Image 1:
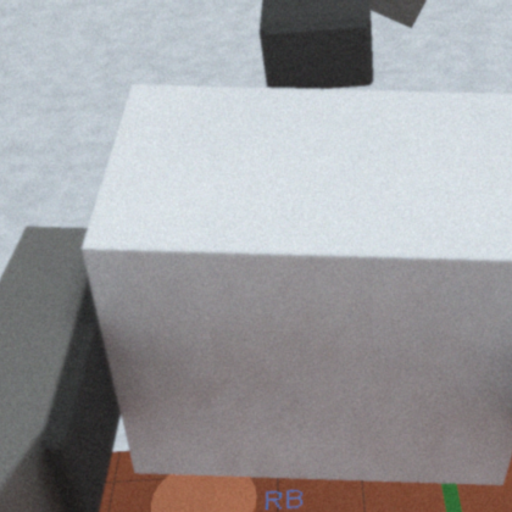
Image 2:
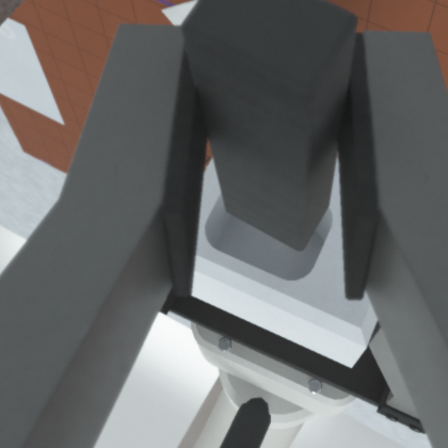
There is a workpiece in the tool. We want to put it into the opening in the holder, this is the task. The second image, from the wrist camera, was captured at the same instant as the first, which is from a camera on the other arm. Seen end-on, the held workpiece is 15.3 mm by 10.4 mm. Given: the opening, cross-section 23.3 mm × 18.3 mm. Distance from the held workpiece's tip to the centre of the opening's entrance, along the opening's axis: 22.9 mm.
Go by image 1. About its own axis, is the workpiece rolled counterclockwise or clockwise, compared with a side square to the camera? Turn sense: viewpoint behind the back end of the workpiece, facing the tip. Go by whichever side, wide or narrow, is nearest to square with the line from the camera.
Clockwise
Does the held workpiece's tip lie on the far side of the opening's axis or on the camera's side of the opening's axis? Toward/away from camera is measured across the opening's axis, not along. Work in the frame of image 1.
Camera's side
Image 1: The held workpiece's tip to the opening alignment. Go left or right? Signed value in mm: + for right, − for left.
-3
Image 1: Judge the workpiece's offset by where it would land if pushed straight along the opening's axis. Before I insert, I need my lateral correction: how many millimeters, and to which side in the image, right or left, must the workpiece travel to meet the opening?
3 mm, left
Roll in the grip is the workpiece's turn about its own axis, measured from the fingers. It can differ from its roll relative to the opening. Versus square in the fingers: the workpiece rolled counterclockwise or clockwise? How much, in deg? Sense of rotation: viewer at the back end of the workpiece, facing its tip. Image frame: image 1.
29 degrees clockwise
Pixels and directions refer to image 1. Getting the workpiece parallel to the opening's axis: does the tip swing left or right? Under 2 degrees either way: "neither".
neither
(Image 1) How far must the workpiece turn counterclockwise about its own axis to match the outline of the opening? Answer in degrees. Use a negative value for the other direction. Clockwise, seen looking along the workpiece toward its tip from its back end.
+6
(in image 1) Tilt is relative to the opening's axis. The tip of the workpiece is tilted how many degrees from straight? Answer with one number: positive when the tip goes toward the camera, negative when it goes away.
-2°
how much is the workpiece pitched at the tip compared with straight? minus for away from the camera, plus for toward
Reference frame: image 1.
-2°
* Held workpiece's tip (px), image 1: [317, 59]
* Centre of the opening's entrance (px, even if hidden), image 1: [288, 180]
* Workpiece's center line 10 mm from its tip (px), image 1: [318, 22]
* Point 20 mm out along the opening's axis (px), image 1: [294, 93]
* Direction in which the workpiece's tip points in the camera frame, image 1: [-0.02, 0.76, -0.65]
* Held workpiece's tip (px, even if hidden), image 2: [277, 207]
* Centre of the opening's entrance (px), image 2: [269, 223]
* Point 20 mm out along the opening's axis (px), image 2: [269, 188]
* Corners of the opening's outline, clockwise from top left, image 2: [236, 162], [340, 206], [304, 288], [196, 240]
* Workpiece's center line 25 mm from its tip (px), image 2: [275, 152]
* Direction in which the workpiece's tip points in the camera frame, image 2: [0.00, 0.38, 0.92]
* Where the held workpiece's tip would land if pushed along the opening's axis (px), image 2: [275, 245]
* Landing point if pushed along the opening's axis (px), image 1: [312, 156]
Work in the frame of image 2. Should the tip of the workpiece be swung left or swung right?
It should be swung left.
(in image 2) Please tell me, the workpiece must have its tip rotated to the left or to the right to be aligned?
To the left.
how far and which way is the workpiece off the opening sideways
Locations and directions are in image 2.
1 mm right
